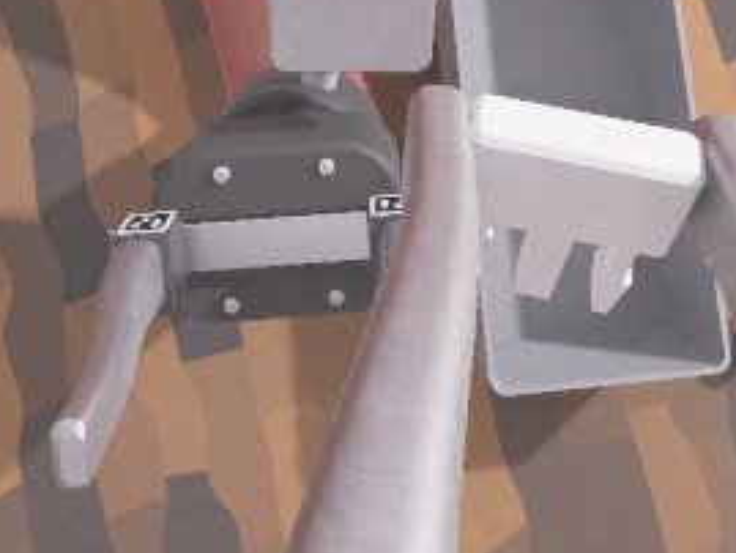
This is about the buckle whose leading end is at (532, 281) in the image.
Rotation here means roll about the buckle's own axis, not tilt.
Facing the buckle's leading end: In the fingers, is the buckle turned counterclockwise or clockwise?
Counterclockwise
